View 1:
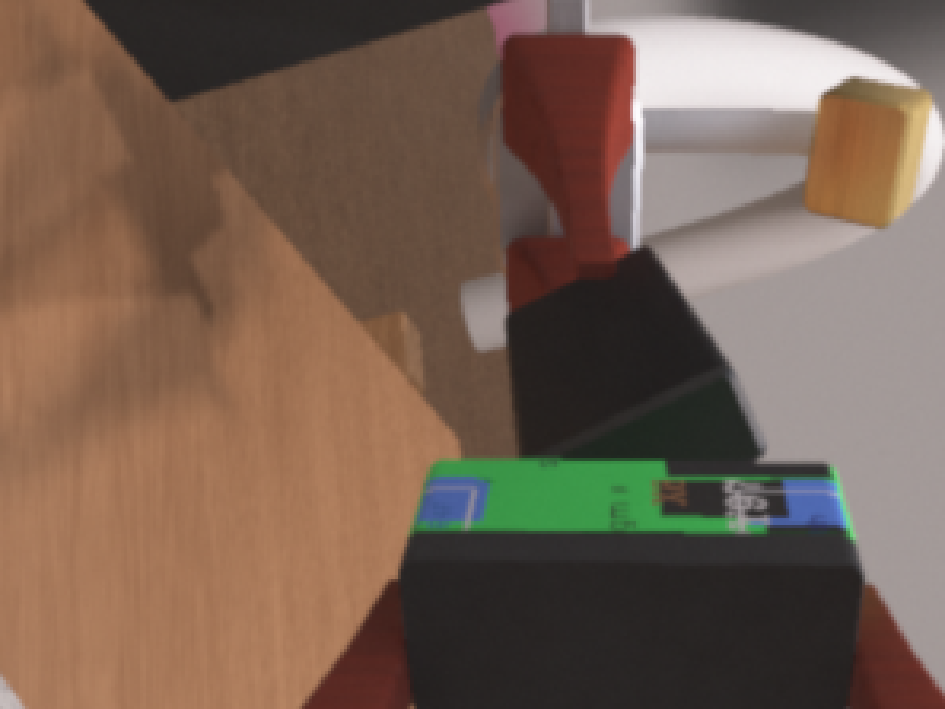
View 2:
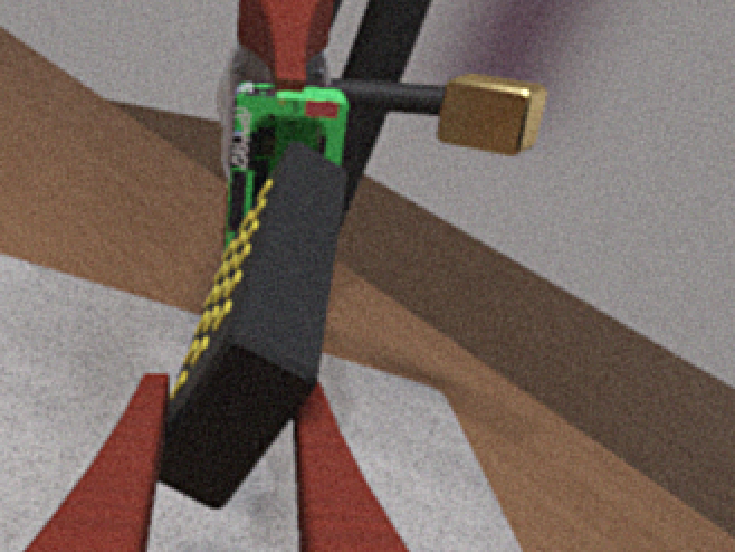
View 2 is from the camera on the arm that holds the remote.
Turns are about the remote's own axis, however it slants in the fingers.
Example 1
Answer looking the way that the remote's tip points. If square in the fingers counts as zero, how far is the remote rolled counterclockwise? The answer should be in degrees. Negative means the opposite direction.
-25.8
